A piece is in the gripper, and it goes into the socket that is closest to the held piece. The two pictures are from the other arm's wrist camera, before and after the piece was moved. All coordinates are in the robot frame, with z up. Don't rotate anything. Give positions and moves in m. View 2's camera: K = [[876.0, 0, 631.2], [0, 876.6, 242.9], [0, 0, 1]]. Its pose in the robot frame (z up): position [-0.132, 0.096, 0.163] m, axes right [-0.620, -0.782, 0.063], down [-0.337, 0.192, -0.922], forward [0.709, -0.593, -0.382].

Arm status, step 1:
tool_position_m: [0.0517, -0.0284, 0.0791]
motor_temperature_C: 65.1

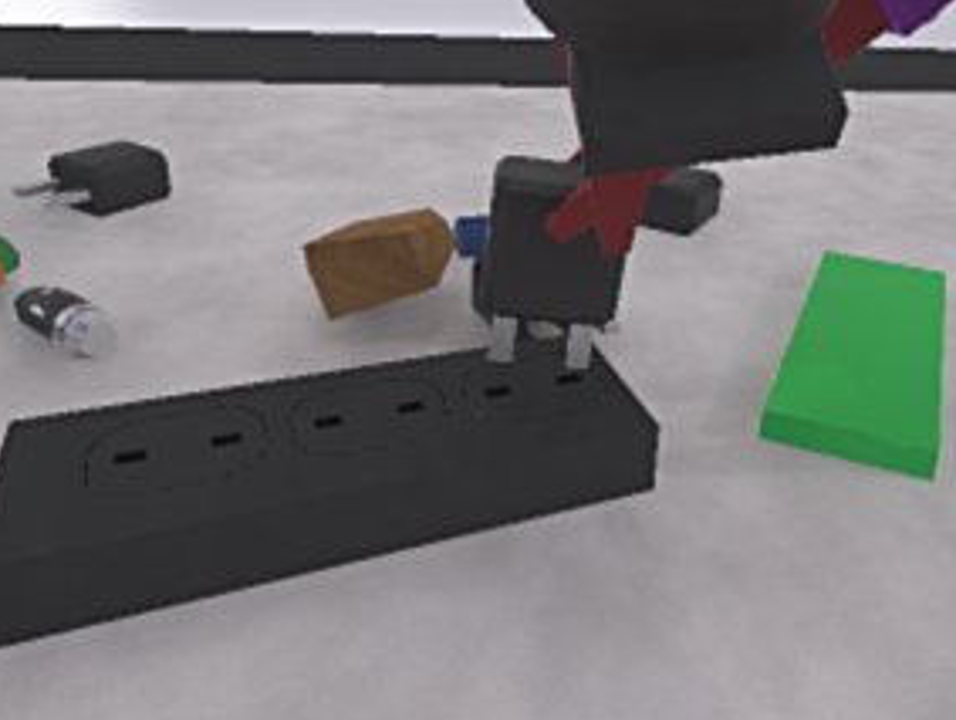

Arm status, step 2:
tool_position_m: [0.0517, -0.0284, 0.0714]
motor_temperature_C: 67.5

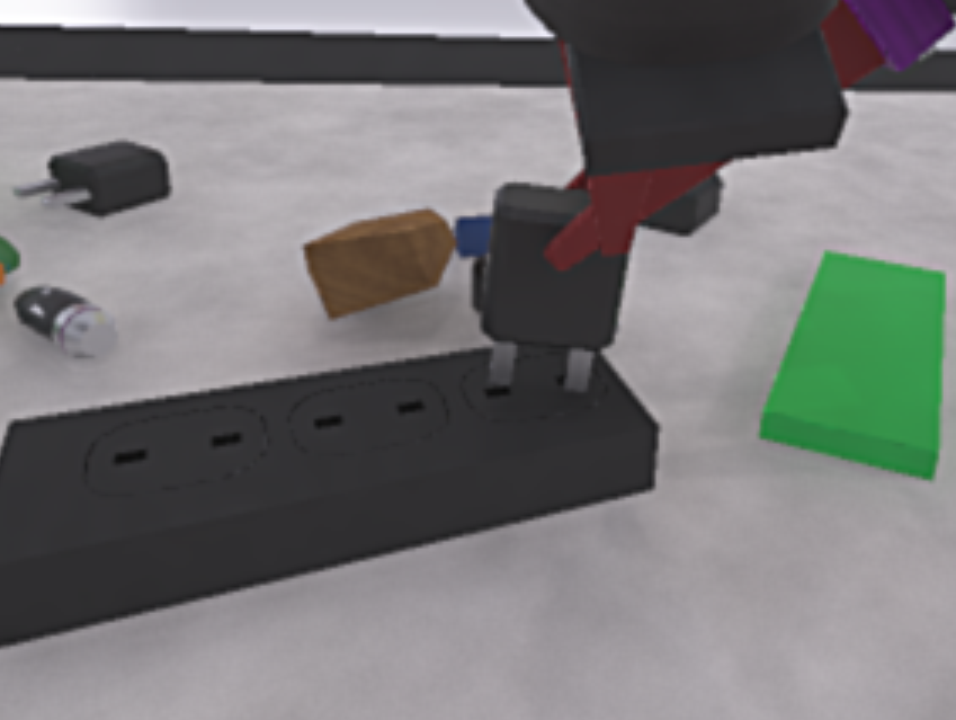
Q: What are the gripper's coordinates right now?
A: [0.0517, -0.0284, 0.0714]
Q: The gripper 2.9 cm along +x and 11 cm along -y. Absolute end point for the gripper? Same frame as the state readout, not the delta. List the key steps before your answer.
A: Now at [0.0517, -0.0284, 0.0714]
Move by [0.0290, -0.1100, 0.0000]
x: 0.0517 + 0.0290 = 0.0807
y: -0.0284 - 0.1100 = -0.1384
z: 0.0714 + 0.0000 = 0.0714
Final answer: [0.0807, -0.1384, 0.0714]
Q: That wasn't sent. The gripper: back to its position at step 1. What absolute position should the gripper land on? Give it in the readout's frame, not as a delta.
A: [0.0517, -0.0284, 0.0791]
